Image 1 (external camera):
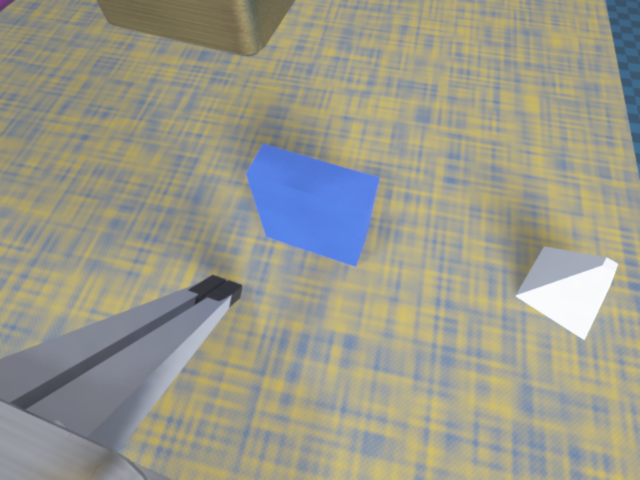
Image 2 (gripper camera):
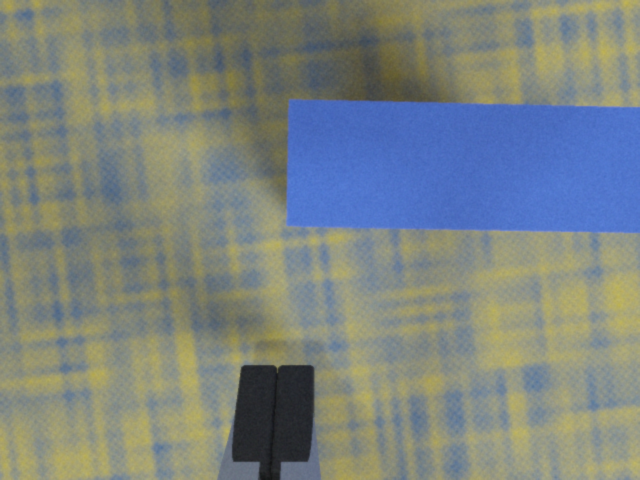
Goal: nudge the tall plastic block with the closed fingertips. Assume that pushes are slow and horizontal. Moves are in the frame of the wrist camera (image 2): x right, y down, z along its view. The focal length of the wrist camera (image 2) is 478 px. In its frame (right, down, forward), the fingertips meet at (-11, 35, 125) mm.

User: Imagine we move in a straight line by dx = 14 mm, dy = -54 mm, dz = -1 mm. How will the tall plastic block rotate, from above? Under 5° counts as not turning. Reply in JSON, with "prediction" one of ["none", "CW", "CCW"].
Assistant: {"prediction": "CW"}
